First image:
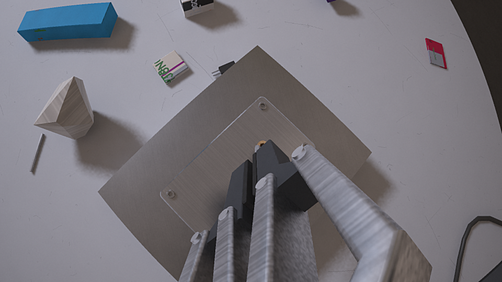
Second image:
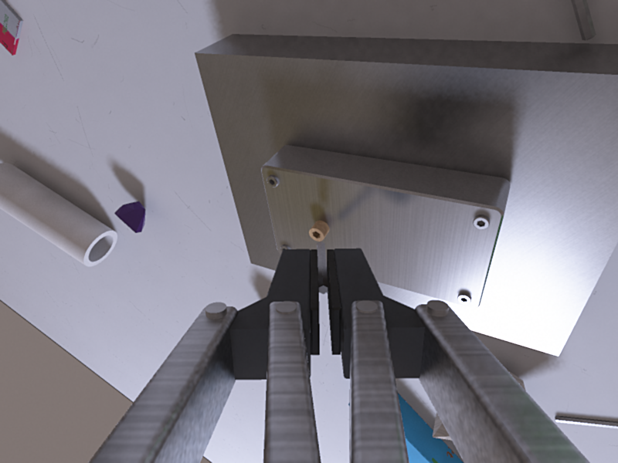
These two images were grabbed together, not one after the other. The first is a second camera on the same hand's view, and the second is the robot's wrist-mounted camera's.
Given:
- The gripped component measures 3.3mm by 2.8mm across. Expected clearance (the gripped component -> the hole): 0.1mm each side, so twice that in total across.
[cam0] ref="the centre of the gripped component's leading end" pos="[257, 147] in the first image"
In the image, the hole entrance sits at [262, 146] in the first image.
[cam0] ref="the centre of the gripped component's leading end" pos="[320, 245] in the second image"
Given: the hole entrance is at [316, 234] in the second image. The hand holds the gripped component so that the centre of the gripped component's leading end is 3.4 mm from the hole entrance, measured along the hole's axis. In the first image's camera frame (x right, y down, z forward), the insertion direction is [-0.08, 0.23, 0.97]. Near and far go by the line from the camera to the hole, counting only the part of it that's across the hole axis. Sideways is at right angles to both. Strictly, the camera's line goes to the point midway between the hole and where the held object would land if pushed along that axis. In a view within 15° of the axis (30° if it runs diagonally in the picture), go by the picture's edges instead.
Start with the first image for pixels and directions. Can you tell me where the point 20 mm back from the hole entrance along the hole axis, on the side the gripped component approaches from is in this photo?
[267, 137]
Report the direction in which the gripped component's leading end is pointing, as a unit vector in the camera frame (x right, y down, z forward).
[0.01, -0.35, 0.94]
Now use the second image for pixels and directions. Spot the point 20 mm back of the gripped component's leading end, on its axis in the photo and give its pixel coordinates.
[322, 268]
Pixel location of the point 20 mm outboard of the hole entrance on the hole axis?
[290, 270]
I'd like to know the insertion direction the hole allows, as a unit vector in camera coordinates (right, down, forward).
[0.45, -0.61, 0.66]
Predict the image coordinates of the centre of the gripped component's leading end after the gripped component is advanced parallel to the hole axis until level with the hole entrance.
[324, 239]
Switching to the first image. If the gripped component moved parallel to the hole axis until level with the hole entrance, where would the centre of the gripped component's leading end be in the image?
[257, 148]
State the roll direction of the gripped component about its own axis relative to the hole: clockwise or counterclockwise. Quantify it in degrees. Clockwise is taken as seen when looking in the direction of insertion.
Hard to tell from this view: somewhere between 7.0° clockwise and 32.0° counterclockwise. I'd look again from closer, or from another side.
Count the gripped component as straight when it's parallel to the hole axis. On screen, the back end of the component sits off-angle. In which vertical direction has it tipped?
Down
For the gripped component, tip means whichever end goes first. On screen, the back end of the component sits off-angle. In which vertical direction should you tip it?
Up
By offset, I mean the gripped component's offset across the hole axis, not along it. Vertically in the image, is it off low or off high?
Low
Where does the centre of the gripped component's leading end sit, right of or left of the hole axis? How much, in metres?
0.0031 m left
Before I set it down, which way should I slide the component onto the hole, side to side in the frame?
Right
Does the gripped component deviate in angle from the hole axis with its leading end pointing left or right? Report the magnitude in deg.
Can't tell exactly from this view: somewhere between 18.0° left and 14.0° right. A closer look or another angle would help.
